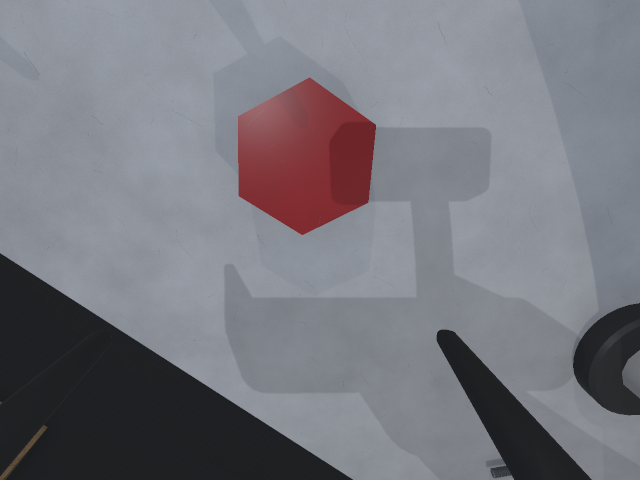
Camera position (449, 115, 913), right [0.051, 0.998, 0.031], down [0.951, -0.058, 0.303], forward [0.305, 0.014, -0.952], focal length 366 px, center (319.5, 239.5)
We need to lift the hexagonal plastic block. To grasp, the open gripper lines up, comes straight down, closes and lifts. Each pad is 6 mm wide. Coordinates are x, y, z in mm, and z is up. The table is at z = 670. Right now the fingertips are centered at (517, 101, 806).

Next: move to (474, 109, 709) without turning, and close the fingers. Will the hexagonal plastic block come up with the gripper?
No

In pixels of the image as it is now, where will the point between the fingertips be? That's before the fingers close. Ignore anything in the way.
(299, 170)

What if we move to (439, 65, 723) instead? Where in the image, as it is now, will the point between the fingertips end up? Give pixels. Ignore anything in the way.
(203, 107)

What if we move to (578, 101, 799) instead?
(291, 460)
